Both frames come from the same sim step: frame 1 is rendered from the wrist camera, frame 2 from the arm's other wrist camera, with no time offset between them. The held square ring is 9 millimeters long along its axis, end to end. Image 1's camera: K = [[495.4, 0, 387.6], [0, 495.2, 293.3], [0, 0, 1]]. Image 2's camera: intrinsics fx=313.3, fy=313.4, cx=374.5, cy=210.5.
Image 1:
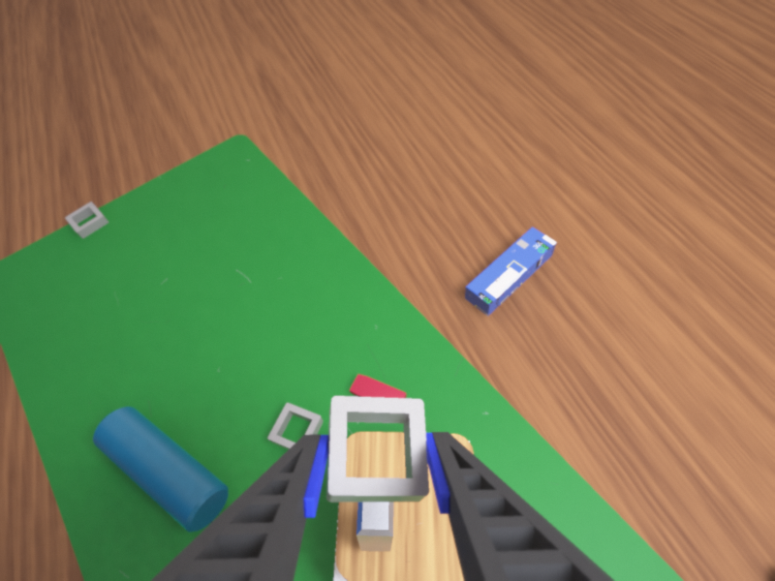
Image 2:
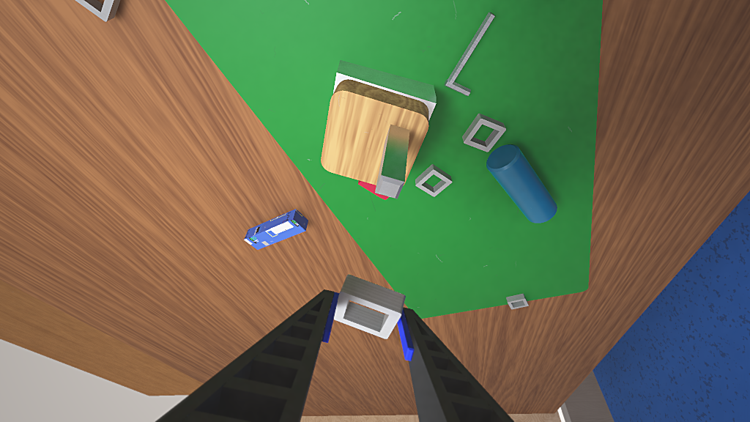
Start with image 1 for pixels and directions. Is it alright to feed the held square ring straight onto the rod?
Not yet. Swing the held square ring's back end 9° to the left, pivoting on its leading end. Turn it 3° clockwise, as seen from its back end. Move the held square ring 5.7 mm toward the bottom of the picture. Then guide it straight on.

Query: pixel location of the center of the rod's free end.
(375, 515)

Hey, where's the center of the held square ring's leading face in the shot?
(374, 452)

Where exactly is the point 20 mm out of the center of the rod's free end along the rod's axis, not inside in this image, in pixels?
(375, 505)

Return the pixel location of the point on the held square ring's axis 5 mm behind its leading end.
(376, 447)

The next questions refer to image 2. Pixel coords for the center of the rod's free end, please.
(389, 189)

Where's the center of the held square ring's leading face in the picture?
(370, 299)

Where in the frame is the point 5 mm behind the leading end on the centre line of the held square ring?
(367, 309)

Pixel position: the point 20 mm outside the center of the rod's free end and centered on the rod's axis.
(385, 213)

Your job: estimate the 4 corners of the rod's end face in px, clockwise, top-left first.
(383, 180), (400, 185), (394, 198), (378, 193)

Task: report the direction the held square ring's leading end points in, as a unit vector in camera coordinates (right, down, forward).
[0.27, -0.66, 0.70]

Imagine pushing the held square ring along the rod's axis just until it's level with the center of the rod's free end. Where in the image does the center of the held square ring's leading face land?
(386, 196)

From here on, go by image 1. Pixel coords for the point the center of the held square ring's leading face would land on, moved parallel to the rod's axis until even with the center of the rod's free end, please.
(375, 499)
